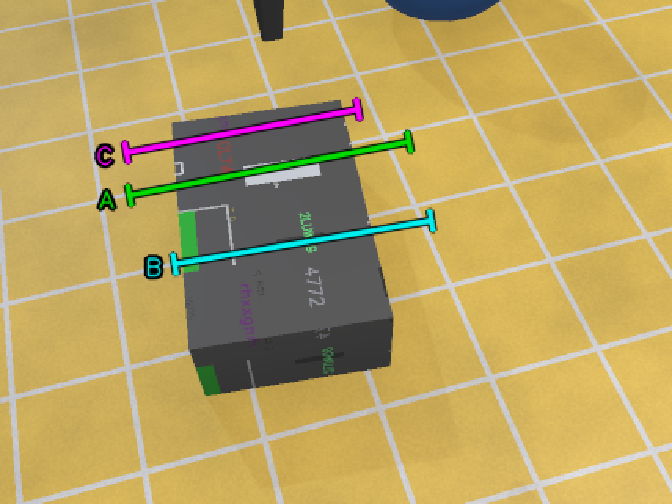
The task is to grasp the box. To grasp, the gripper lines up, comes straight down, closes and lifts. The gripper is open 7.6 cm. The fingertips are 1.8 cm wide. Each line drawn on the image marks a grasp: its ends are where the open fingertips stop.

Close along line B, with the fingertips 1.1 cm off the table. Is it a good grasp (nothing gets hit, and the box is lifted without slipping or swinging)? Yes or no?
Yes
